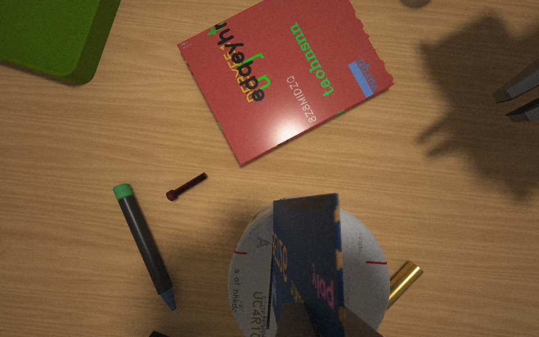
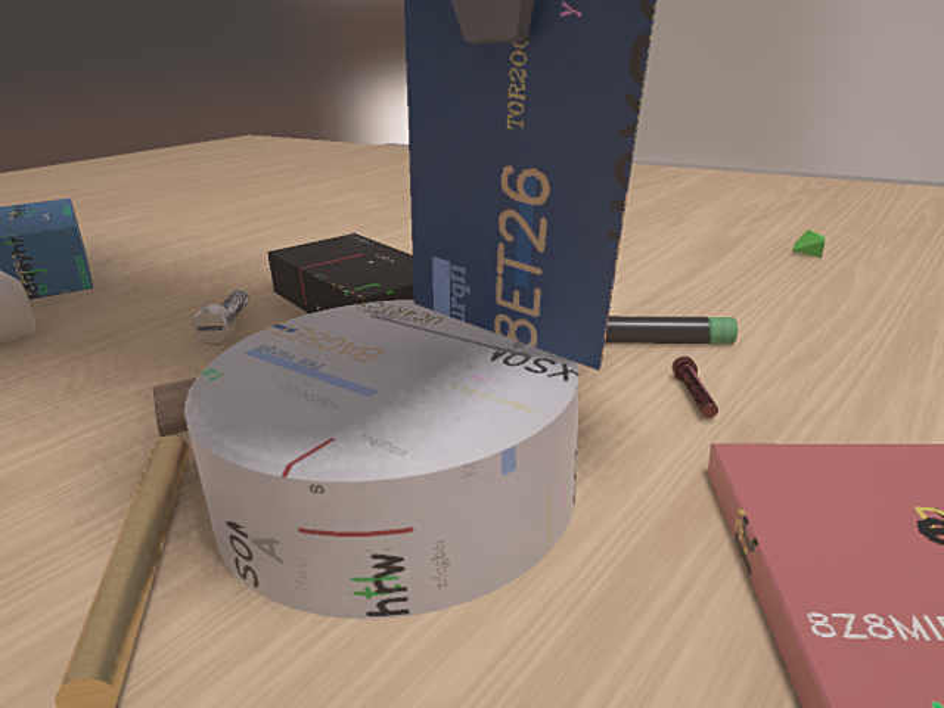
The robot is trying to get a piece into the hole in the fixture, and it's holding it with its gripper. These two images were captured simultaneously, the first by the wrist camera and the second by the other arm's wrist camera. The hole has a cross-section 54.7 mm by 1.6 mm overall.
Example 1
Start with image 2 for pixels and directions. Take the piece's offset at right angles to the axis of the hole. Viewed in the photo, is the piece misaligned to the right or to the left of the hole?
Right
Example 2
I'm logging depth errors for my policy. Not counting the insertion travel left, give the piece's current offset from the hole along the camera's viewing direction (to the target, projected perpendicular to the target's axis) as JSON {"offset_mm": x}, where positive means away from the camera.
{"offset_mm": -11.1}
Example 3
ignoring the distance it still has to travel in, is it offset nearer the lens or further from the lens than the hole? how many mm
nearer the lens, 11.1 mm
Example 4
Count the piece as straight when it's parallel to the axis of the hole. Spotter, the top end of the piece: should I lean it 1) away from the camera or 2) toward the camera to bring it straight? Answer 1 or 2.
1
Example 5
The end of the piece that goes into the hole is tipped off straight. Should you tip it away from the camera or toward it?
toward
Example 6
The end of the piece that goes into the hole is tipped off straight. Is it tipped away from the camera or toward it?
away
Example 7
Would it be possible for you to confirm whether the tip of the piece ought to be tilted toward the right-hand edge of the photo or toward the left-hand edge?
It ought to be tilted toward the right-hand edge.
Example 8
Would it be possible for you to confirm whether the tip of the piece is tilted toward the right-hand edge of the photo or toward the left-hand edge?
It is tilted toward the left-hand edge.
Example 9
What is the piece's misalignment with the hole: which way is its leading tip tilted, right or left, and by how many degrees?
Left, 3 degrees
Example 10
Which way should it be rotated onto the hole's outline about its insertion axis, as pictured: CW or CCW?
CW
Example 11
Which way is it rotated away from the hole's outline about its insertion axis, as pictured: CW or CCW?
CCW
